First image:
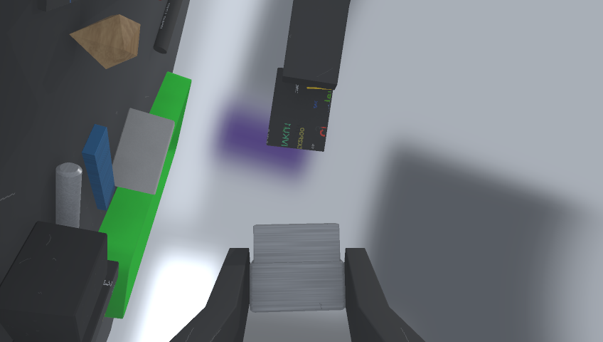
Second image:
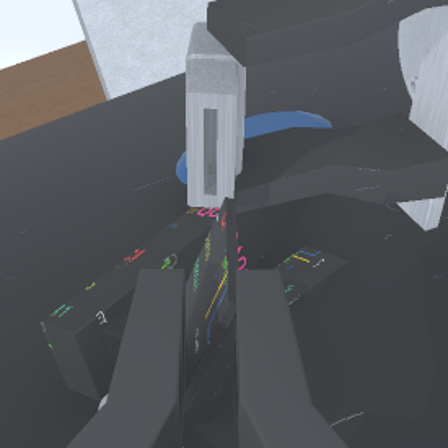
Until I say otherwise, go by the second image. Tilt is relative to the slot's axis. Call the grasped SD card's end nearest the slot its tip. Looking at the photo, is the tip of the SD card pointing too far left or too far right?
It's pointing too far left.

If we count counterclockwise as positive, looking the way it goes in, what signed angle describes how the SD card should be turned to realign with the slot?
20°

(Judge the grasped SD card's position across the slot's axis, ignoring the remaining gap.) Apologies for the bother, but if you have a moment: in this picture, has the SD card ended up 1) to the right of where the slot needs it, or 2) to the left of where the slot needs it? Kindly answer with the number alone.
1

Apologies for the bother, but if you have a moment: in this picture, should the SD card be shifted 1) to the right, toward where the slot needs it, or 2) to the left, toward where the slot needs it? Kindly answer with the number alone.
2

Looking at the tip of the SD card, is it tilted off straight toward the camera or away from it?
Away

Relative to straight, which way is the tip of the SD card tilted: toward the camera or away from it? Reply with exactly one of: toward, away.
away

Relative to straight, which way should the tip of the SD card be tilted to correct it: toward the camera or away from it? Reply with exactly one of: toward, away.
toward

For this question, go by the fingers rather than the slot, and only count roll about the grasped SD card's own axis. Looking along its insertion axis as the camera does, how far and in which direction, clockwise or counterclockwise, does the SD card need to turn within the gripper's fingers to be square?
It needs to turn 20° counterclockwise in the fingers.

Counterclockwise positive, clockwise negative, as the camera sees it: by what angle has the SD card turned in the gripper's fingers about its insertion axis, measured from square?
-20°

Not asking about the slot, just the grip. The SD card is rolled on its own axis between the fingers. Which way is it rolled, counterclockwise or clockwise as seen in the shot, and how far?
Clockwise, 20°
